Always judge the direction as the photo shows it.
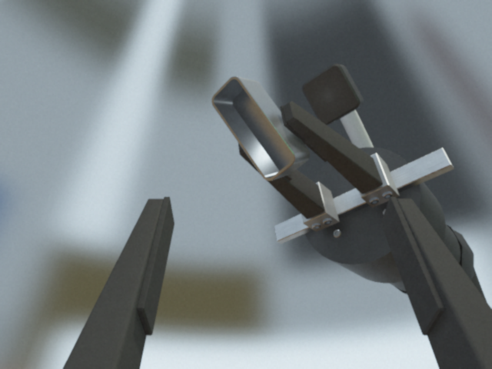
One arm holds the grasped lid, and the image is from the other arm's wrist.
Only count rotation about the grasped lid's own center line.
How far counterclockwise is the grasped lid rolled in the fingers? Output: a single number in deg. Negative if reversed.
9
